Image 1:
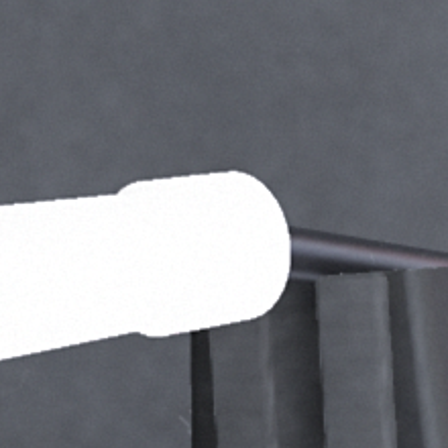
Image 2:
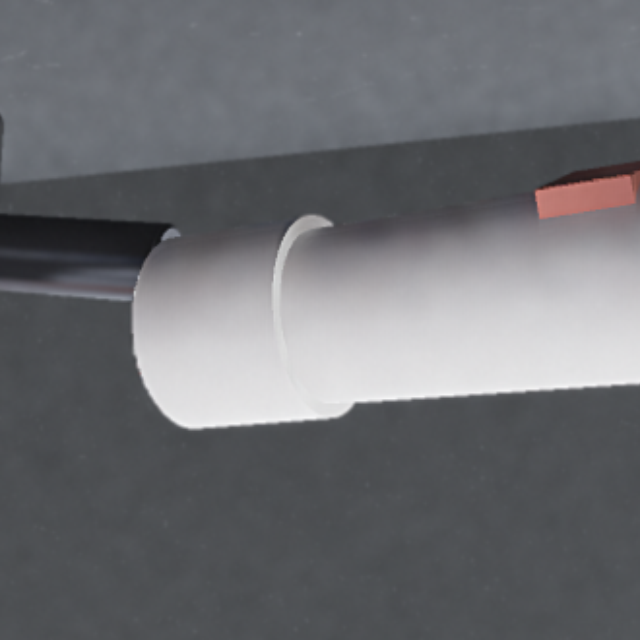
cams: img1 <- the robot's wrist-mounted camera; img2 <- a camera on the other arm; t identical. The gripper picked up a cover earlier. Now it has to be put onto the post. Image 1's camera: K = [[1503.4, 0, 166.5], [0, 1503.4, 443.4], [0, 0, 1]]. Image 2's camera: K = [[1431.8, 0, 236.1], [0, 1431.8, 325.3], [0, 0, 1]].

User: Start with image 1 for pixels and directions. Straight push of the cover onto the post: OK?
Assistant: No. Swing the cover's back end 12 deg up in the image and 9 deg closer to the camera, pivoting on its leading end. Move the cover 4.5 mm farther from the camera. Then push it straight on.
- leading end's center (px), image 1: x=238, y=246
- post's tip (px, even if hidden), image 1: x=208, y=242
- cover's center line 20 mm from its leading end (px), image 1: x=56, y=274
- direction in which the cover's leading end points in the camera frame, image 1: [0.74, -0.19, 0.64]
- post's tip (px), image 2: x=170, y=263
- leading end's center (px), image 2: x=185, y=332
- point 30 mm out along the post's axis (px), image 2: x=633, y=295
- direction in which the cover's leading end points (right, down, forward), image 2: [-0.85, 0.10, 0.52]
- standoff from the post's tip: 1.7 mm
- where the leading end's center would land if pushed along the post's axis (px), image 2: x=162, y=330
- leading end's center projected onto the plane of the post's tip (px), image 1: x=249, y=247
